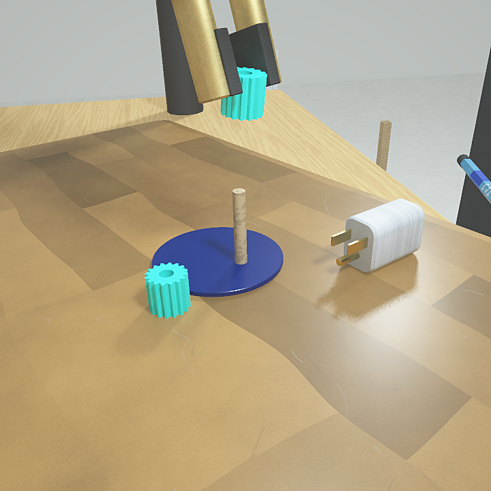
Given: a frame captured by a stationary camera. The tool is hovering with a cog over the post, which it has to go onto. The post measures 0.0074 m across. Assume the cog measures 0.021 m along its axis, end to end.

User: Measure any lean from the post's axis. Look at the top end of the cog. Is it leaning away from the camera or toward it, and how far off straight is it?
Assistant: Toward the camera, 4 degrees
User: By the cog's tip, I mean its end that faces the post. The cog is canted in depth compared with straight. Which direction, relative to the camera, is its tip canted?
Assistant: Away from the camera
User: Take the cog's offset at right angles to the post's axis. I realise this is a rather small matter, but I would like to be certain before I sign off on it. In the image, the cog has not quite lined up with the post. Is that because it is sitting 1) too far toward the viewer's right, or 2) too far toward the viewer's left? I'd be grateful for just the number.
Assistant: 1
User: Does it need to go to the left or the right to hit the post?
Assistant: left
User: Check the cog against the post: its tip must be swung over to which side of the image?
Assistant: Right
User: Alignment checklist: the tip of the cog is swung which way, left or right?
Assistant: left
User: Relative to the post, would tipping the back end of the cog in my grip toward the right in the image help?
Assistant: No
